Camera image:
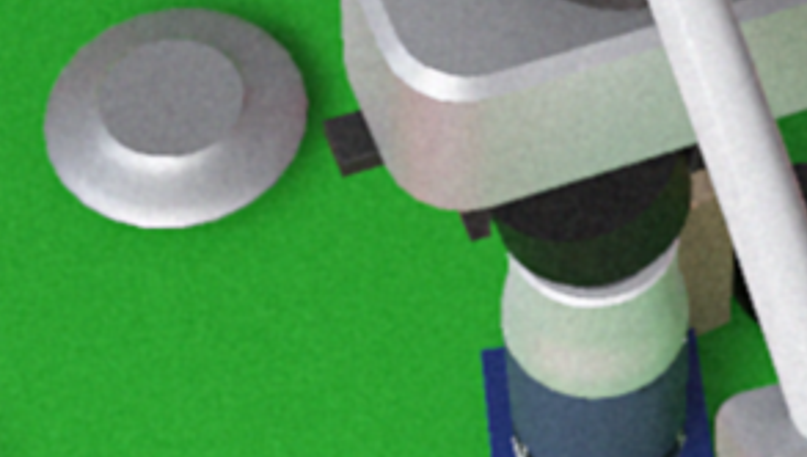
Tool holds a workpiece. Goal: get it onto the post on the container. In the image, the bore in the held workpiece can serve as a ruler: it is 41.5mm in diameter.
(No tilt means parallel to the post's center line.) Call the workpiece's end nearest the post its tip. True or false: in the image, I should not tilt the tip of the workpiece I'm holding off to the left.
False

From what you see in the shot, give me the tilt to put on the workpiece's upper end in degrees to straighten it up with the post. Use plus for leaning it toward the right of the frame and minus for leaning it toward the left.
10°
